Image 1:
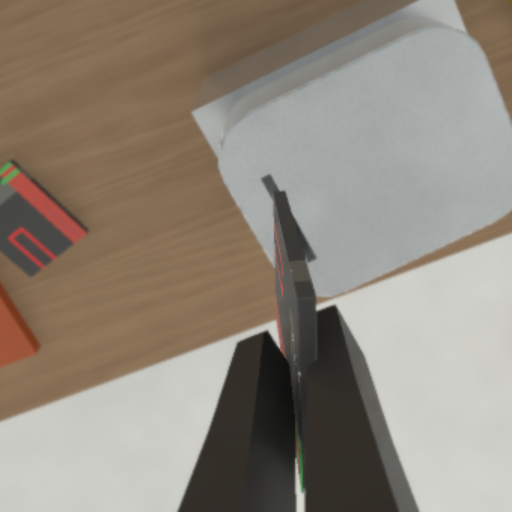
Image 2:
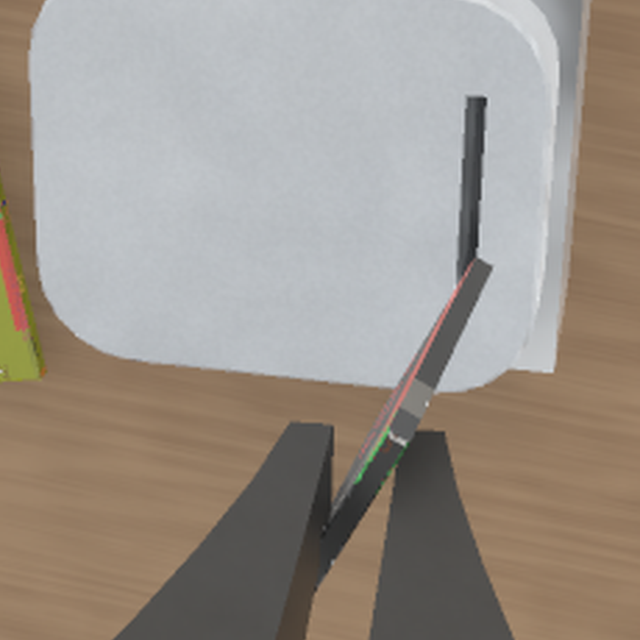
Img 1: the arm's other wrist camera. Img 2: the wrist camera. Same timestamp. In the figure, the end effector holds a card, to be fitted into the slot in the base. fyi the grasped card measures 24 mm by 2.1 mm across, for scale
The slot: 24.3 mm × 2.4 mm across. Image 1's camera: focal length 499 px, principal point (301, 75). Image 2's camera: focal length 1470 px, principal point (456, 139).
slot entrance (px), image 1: (289, 219)
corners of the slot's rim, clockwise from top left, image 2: (466, 95), (486, 96), (475, 290), (455, 288)
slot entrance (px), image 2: (470, 194)
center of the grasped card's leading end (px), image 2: (432, 346)
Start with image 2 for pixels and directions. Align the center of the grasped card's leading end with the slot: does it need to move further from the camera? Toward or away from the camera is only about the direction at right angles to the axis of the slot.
no
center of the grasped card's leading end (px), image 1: (280, 256)
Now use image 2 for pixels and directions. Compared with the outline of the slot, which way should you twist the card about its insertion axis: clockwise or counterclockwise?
Twist it counterclockwise.
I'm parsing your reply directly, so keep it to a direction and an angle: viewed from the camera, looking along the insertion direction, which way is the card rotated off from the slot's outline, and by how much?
clockwise 25.4°
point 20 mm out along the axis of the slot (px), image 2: (447, 258)
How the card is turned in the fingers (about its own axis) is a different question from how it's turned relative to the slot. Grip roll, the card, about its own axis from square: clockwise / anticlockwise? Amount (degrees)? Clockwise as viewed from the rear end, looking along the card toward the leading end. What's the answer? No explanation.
clockwise, 24.6°
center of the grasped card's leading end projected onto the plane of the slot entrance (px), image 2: (462, 257)
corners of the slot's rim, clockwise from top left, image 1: (260, 178), (270, 173), (317, 258), (307, 263)
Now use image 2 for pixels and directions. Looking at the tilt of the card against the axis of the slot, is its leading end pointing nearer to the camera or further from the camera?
nearer
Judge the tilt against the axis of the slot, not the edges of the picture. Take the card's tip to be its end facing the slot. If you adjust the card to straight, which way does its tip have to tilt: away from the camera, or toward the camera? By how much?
Away from the camera, 6.1 degrees
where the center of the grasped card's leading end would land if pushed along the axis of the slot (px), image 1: (275, 189)
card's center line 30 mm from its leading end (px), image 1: (306, 385)
